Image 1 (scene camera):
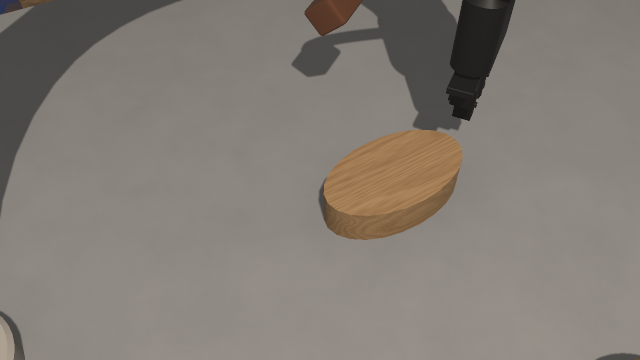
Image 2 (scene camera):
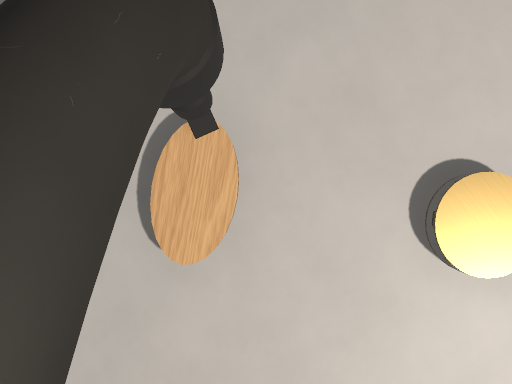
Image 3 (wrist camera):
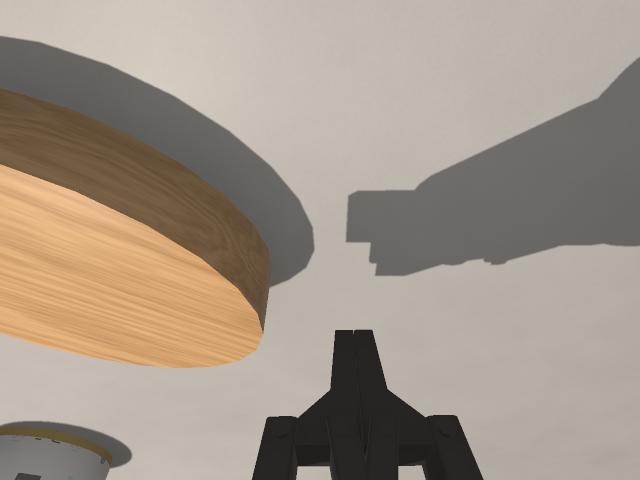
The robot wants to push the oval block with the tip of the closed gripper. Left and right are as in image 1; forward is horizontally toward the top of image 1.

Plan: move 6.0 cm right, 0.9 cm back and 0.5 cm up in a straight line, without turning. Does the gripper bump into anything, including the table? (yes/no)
no
